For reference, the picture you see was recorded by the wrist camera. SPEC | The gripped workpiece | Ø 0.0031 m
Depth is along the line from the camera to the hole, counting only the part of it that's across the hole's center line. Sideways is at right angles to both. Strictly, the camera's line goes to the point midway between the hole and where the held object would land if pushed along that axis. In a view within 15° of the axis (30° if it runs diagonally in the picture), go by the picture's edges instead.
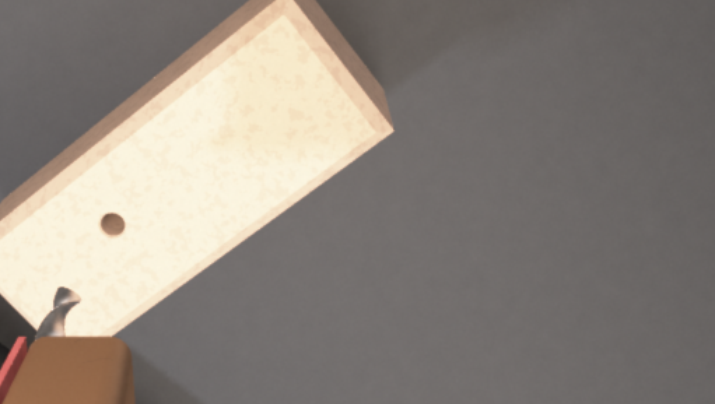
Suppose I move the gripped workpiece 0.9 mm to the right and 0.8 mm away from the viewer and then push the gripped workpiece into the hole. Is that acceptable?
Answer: No. Swing the gripped workpiece's tail end 3° toward the viewer, pivoting on its leading end. Then make that move, and push it straight in.
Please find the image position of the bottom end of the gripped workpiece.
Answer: x=69, y=294
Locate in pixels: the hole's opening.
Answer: x=112, y=225
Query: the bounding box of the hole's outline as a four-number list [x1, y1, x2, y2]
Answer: [100, 213, 124, 236]
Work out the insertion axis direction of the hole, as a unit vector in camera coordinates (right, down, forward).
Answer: [0.02, -0.40, 0.91]
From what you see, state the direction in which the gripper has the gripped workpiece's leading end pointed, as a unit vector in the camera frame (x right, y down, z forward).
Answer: [0.03, -0.46, 0.89]
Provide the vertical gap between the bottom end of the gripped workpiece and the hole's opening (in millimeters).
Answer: 23.4
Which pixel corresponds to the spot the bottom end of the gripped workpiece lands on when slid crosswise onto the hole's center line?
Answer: x=74, y=303
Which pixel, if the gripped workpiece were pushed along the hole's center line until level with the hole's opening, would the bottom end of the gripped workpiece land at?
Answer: x=108, y=217
